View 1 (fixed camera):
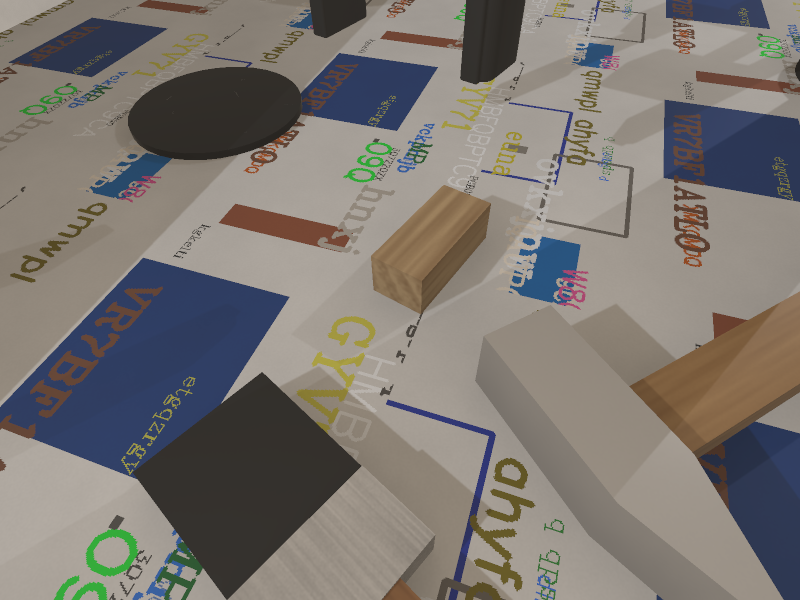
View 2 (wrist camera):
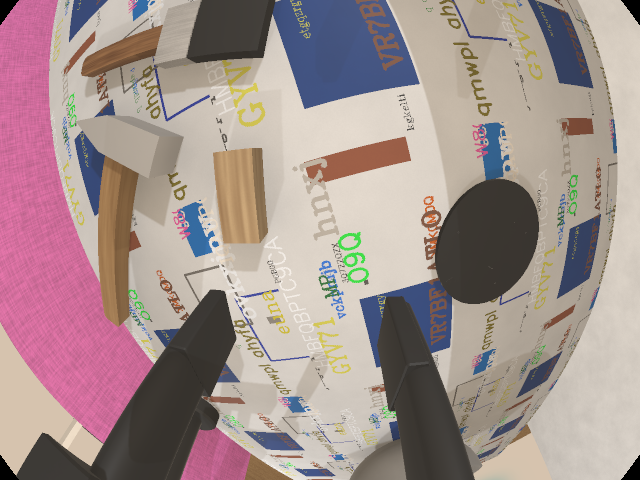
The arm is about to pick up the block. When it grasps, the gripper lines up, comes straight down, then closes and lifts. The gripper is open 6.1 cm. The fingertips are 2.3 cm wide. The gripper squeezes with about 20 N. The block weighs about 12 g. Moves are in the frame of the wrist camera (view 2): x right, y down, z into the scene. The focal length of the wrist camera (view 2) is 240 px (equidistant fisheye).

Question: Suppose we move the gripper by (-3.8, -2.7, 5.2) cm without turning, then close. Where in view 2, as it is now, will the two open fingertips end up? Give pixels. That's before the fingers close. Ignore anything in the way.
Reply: (205, 247) and (297, 249)

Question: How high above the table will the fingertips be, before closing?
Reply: 0.6 cm

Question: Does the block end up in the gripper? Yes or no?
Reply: Yes

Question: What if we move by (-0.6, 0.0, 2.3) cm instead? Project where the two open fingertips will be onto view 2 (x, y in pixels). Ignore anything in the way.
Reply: (236, 302) and (357, 308)

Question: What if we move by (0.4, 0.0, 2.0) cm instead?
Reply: (252, 305) and (378, 309)
